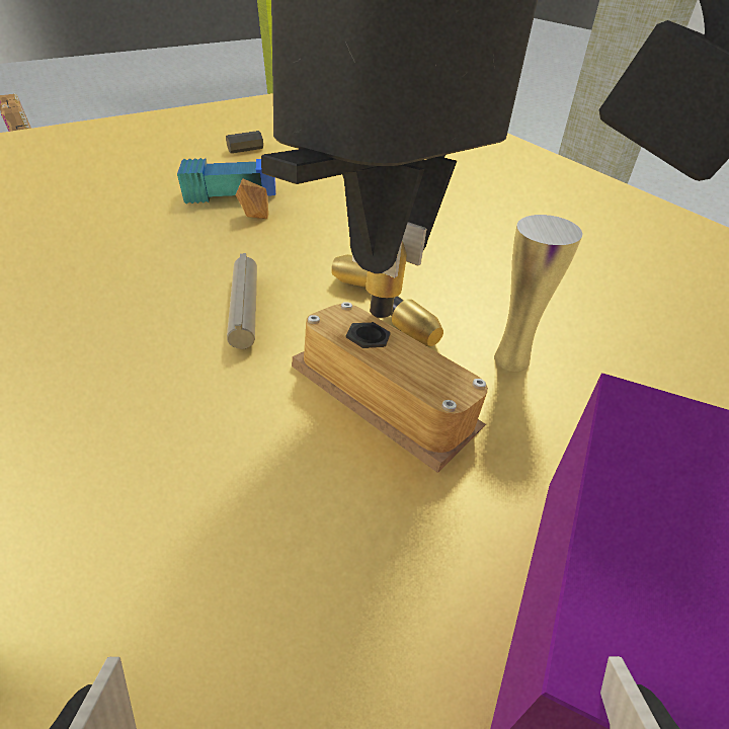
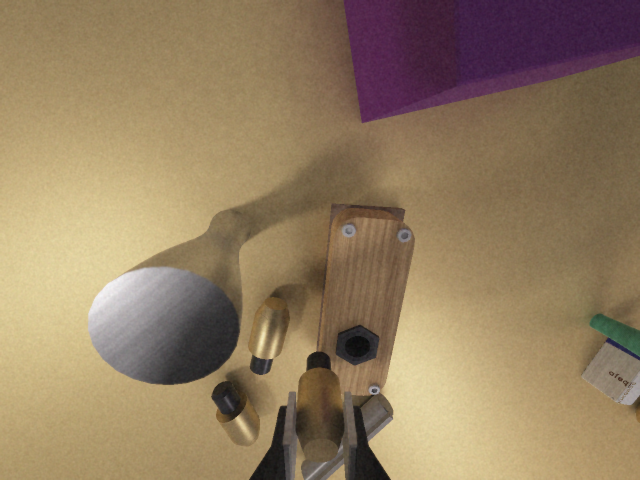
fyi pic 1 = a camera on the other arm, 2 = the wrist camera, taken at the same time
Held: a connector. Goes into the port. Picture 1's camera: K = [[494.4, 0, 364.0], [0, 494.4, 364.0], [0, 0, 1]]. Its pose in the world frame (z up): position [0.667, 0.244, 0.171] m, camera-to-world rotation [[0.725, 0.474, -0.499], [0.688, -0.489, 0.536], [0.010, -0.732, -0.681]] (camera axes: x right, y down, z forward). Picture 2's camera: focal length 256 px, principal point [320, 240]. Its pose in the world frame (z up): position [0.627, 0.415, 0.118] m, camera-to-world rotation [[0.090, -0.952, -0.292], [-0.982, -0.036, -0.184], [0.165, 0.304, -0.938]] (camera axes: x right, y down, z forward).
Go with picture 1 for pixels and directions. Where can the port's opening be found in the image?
[368, 333]

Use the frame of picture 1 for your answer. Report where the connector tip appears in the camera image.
[380, 314]

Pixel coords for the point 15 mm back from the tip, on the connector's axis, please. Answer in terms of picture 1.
[383, 287]

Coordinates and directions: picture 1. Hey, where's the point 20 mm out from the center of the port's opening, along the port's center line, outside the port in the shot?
[374, 295]

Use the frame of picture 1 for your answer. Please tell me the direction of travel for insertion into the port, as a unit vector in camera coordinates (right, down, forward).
[-0.12, 0.80, 0.58]

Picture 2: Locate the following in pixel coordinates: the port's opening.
[357, 346]

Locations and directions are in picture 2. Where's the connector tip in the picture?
[318, 358]

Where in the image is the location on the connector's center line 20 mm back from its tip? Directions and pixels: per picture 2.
[319, 397]

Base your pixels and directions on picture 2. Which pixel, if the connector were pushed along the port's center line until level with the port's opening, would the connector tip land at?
[318, 358]

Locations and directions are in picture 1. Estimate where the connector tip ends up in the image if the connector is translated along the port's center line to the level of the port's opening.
[380, 315]

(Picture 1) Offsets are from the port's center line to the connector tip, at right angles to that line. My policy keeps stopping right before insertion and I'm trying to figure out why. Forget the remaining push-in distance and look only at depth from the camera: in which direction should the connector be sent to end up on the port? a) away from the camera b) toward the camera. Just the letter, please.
b

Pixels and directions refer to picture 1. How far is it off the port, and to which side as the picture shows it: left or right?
4.2 mm to the right

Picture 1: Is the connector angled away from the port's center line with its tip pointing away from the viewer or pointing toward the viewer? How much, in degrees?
0.5° away

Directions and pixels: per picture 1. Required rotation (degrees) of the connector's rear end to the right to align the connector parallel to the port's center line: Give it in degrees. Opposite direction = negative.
+1.8
